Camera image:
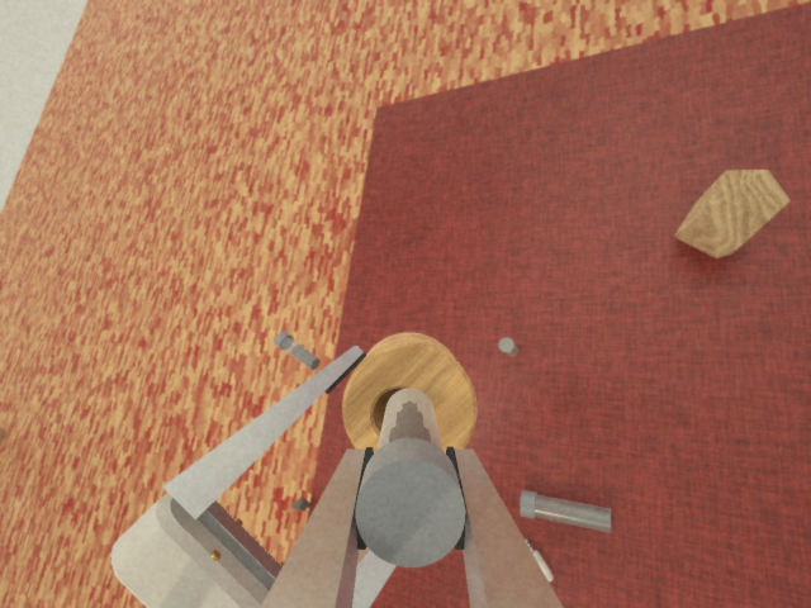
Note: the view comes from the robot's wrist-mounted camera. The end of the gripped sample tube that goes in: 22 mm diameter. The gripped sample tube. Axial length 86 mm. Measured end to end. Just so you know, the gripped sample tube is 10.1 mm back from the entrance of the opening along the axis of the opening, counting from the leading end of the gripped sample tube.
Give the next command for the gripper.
Move the gripped sample tube 4.6 mm left and 5.1 mm to the far side. Then push it straight in.
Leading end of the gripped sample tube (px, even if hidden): (409, 411)
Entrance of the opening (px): (399, 415)
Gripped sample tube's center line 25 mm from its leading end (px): (409, 429)
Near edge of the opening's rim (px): (400, 389)
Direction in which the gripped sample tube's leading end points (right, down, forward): [0.02, -0.03, 1.00]
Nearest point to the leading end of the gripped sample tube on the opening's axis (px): (399, 422)
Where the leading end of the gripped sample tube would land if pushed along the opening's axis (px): (409, 405)
